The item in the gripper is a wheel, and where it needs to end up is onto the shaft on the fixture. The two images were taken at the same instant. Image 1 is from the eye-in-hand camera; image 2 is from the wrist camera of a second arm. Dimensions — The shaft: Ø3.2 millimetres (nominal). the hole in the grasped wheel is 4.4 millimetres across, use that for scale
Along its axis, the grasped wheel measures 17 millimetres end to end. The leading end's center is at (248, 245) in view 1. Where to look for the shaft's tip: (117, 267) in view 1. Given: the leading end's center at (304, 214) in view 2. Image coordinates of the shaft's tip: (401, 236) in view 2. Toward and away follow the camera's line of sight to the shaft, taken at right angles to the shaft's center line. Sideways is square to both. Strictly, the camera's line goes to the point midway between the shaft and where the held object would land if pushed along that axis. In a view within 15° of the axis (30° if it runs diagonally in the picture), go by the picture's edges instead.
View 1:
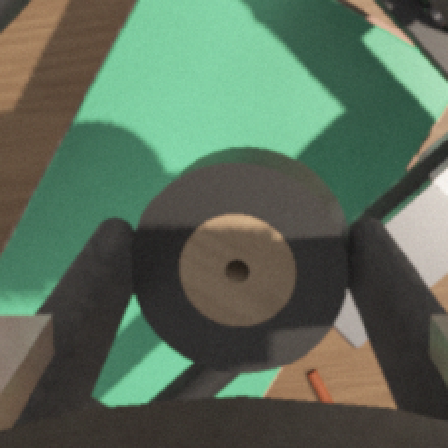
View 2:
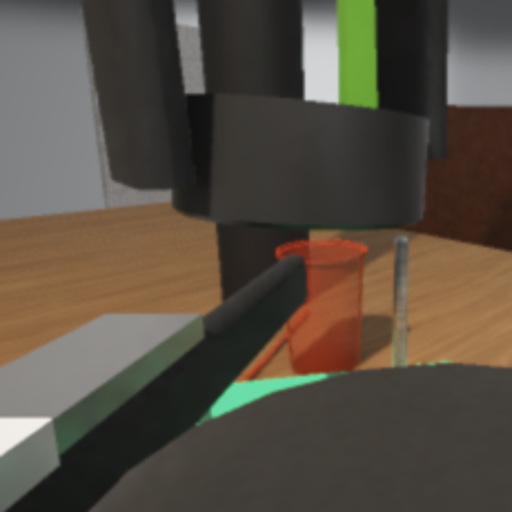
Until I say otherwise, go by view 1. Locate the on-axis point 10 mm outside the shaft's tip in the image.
(108, 281)

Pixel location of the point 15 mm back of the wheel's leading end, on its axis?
(238, 268)

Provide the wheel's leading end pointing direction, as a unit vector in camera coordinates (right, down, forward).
[0.13, -0.24, 0.96]

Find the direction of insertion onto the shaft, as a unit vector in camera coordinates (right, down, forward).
[0.04, -0.21, 0.98]

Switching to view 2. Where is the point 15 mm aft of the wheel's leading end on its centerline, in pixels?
(307, 122)

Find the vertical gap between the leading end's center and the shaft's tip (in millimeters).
9.2 mm

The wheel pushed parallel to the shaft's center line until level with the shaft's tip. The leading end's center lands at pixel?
(306, 267)

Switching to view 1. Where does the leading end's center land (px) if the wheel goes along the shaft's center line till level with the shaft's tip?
(250, 233)

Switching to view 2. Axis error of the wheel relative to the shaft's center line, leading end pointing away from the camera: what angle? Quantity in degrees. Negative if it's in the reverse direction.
-4.4

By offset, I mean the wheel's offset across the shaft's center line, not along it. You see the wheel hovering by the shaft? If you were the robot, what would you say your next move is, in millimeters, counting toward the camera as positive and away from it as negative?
-22.8 mm

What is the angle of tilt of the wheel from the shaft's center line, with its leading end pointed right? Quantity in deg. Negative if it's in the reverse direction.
-3.2

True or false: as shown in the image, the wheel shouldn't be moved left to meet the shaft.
True

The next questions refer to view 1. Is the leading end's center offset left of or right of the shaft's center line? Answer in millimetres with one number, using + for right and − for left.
+22.9

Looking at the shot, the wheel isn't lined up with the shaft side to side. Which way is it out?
Right
